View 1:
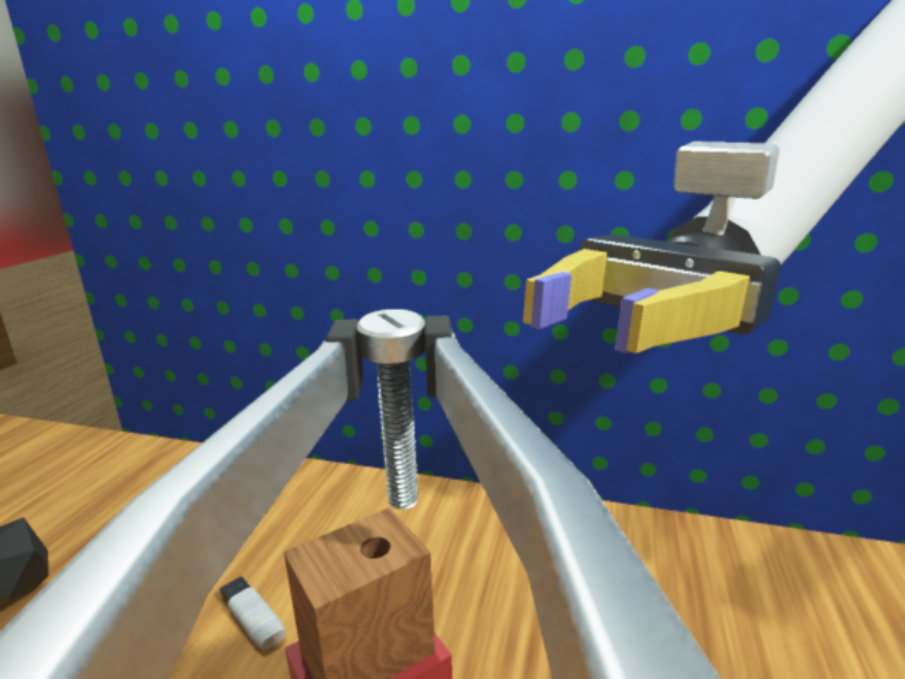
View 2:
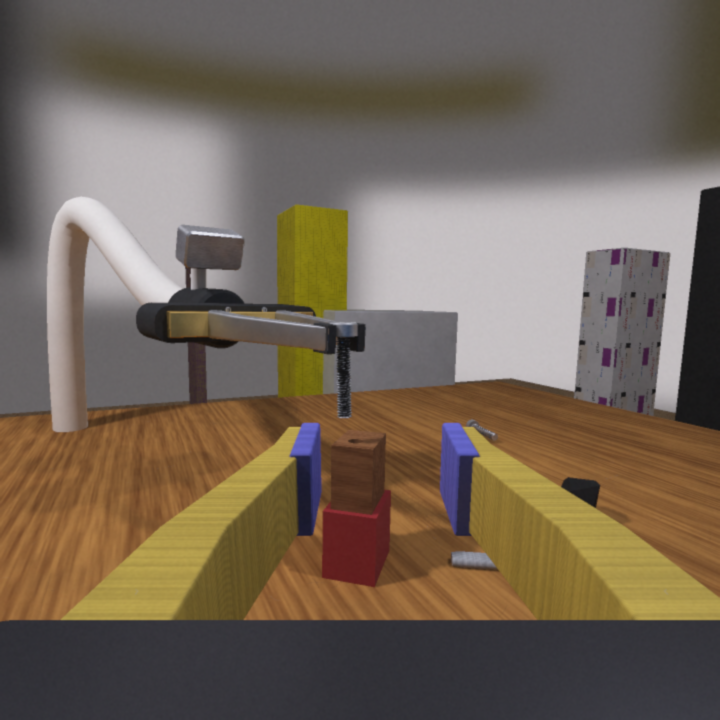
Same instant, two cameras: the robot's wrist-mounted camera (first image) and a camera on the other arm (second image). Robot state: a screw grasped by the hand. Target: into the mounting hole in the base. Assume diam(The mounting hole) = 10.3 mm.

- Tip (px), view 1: (403, 500)
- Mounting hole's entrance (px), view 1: (375, 547)
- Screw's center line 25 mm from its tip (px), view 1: (398, 435)
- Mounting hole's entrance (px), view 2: (355, 441)
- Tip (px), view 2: (344, 417)
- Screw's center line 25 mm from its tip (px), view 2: (343, 380)
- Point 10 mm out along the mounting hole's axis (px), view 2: (355, 427)
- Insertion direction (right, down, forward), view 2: [-0.02, 0.99, 0.14]
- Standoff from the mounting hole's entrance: 18.7 mm
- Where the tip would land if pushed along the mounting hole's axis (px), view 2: (344, 444)
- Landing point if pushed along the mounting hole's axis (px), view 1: (406, 546)

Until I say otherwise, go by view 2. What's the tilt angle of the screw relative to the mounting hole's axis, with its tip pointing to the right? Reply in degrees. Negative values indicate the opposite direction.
2

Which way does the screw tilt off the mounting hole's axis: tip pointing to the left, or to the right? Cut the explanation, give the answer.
Right

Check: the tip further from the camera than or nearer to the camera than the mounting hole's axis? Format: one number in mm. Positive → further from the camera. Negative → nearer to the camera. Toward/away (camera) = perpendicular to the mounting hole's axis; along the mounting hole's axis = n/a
-6.9

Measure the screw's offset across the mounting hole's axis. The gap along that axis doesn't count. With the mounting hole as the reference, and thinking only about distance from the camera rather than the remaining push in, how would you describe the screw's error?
Closer to the camera than the target

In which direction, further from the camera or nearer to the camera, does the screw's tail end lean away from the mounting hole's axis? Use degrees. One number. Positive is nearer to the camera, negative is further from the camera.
-2

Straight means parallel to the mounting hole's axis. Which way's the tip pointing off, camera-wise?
Toward the camera.

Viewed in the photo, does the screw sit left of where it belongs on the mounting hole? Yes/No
Yes

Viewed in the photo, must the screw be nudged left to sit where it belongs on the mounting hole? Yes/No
No

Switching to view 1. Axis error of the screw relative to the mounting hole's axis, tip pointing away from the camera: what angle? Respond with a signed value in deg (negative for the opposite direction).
2
